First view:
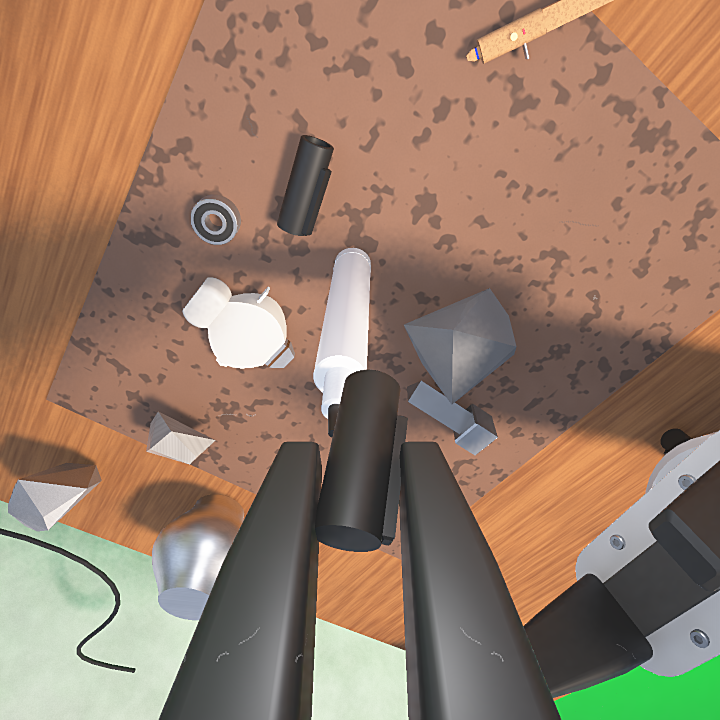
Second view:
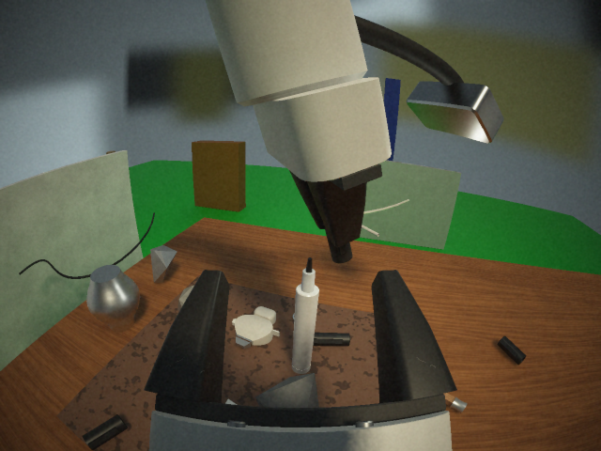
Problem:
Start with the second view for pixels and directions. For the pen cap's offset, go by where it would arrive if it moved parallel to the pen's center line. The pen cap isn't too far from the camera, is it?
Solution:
No, it isn't.

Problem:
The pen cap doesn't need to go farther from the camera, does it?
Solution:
Yes, it does.

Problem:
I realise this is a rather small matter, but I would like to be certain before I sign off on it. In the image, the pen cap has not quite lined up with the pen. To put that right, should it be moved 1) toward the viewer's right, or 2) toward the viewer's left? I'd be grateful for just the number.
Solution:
2

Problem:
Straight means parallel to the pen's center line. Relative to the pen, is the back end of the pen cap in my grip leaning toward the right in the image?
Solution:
No

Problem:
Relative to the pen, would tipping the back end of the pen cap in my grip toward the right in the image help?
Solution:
Yes

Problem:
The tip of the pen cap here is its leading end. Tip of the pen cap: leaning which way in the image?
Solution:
Right
